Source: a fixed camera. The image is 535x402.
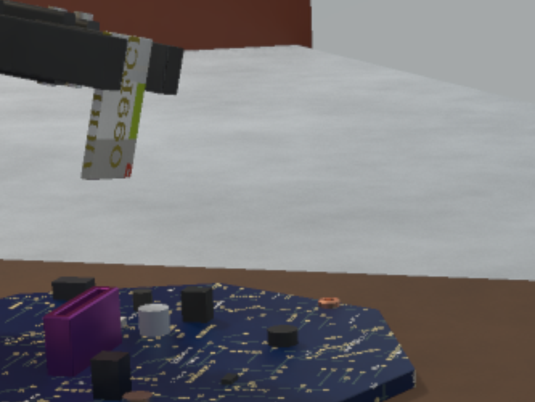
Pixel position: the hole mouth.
[81, 300]

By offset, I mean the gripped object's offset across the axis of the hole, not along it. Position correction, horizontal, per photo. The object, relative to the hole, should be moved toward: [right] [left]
Left

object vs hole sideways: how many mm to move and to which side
7.4 mm, left

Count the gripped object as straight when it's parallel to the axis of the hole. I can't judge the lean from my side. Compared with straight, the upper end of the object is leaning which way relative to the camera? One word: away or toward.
away

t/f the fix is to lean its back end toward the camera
true

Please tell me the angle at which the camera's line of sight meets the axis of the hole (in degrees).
76°

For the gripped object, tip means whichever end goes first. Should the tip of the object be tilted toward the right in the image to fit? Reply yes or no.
yes

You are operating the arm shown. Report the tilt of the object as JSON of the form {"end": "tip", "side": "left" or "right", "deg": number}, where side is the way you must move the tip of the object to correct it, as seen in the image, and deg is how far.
{"end": "tip", "side": "right", "deg": 13}

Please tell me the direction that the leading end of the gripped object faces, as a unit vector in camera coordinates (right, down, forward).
[-0.19, 0.97, 0.16]

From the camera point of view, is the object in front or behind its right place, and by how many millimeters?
In front, 3.2 mm

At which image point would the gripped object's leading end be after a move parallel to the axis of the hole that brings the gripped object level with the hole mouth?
[114, 302]

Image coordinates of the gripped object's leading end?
[106, 178]

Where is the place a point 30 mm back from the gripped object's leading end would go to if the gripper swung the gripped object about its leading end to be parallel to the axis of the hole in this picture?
[96, 42]

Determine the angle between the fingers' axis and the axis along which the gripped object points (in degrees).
90°

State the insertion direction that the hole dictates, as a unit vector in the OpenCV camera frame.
[0.00, 0.96, 0.28]

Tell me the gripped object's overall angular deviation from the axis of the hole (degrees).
13°
